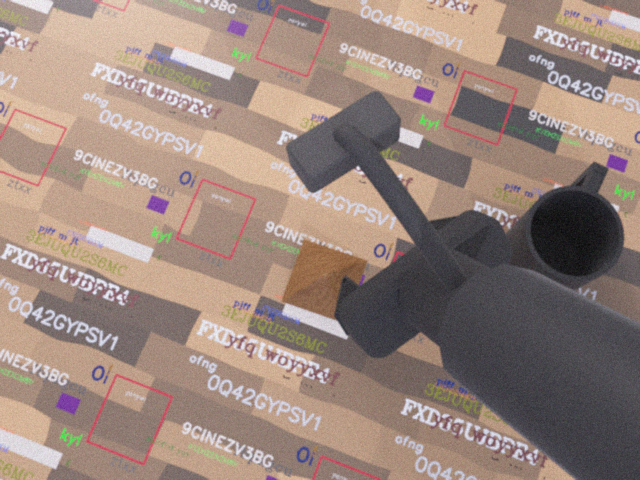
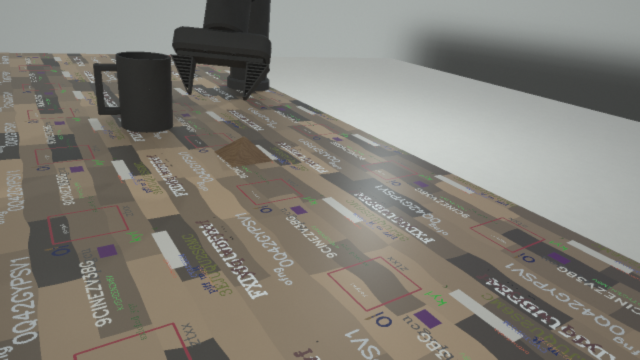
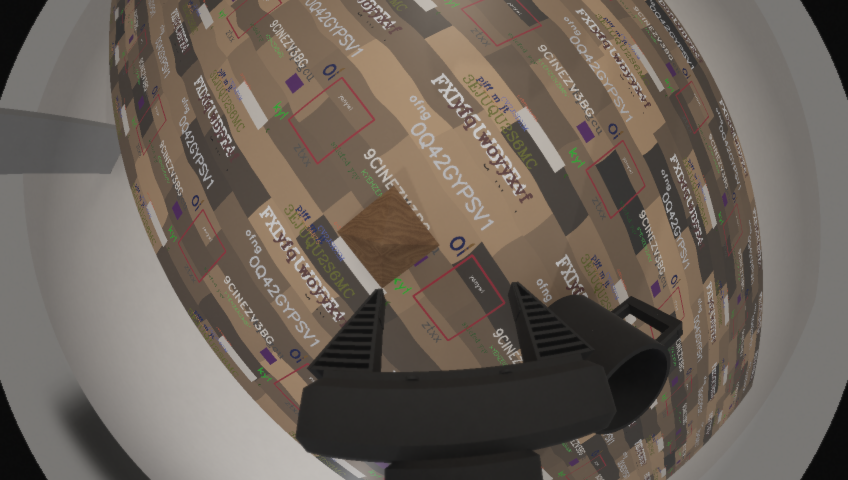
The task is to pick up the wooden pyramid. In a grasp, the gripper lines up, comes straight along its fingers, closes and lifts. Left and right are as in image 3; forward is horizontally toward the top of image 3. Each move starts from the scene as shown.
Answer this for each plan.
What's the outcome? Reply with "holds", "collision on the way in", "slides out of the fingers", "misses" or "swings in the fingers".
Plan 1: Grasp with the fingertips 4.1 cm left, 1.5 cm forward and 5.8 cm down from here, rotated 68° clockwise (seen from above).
slides out of the fingers
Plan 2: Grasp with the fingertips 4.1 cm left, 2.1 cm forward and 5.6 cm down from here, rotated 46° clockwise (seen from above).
slides out of the fingers
